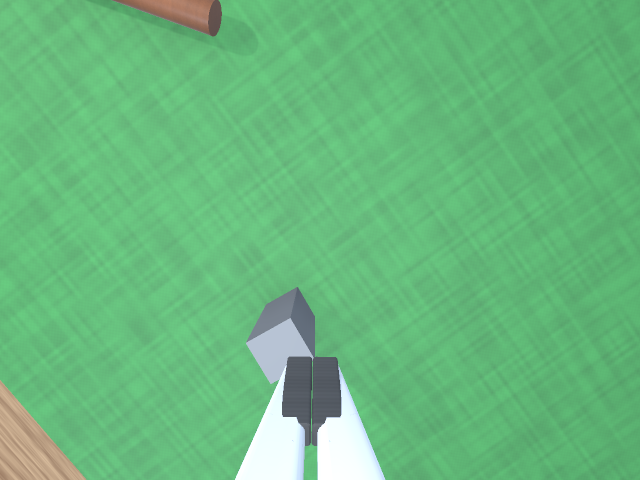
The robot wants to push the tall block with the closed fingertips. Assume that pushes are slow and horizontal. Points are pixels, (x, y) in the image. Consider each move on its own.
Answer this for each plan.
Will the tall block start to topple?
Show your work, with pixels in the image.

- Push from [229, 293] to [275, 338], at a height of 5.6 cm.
Center of mass: [286, 327]
The push is 5.6 cm up, and the edge of the base is 1.2 cm past the center of mass.
Tipping takes table friction over about 0.2, and most tables have more.
Answer: Yes.

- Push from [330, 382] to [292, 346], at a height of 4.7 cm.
Center of mass: [286, 327]
The push is 4.7 cm up, and the edge of the base is 1.2 cm past the center of mass.
Tipping takes table friction over about 0.3, and most tables have more.
Answer: Yes.
